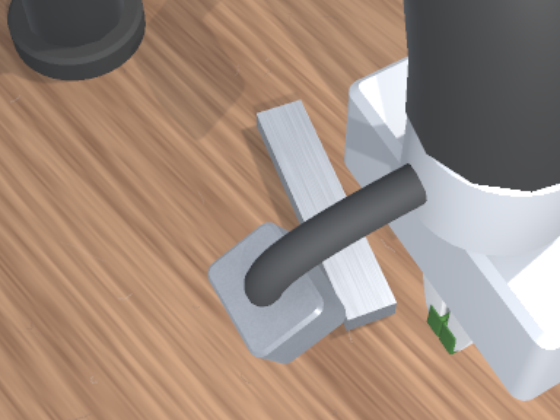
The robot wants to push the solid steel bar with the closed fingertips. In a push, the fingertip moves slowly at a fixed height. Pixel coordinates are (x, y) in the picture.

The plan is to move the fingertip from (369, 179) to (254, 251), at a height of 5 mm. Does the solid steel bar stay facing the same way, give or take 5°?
No
